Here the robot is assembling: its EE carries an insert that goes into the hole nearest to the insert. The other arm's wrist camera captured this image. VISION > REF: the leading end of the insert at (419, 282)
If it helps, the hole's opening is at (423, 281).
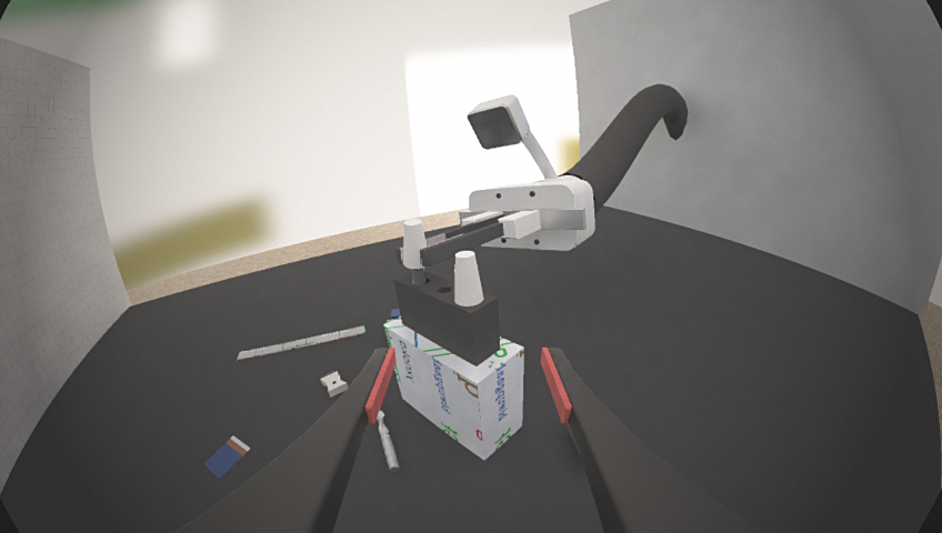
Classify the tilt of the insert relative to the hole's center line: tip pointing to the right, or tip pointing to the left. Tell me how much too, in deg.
Left, 2°

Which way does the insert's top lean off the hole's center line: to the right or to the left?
Right

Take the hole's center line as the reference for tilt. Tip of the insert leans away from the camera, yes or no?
Yes

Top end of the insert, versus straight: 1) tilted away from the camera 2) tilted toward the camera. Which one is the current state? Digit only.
2

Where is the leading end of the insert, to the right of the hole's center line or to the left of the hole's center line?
Left

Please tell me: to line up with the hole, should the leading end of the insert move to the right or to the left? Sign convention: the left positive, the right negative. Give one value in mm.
-2.7

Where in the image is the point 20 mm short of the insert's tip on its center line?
(416, 254)

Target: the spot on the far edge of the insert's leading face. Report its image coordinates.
(418, 279)

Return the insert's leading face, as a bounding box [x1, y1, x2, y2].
[412, 278, 425, 285]

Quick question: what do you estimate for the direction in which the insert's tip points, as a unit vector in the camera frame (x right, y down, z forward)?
[0.02, 0.88, 0.48]

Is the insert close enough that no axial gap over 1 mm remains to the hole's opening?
Yes

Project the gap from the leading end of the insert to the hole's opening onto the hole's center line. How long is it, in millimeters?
0.7 mm

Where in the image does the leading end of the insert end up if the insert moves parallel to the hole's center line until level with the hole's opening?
(419, 283)

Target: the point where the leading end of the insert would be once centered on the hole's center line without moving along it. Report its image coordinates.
(423, 280)

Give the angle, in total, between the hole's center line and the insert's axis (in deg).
8°

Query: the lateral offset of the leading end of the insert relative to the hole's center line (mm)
3.7 mm
